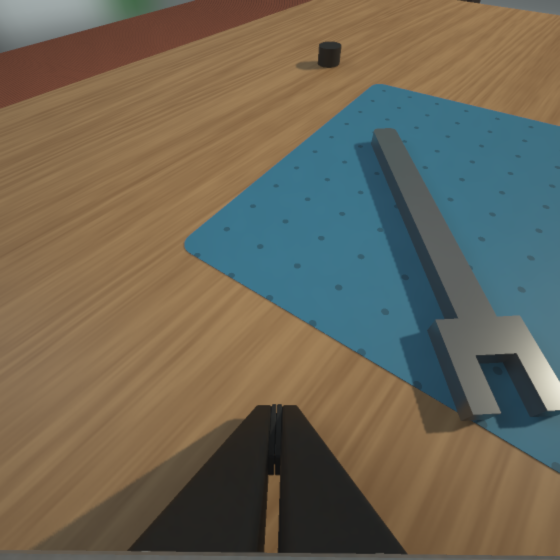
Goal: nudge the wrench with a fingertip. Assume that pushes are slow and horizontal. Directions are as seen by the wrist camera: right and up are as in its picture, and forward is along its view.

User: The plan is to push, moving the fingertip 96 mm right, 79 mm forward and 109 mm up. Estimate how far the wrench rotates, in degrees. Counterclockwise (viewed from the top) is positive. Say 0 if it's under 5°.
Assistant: -10
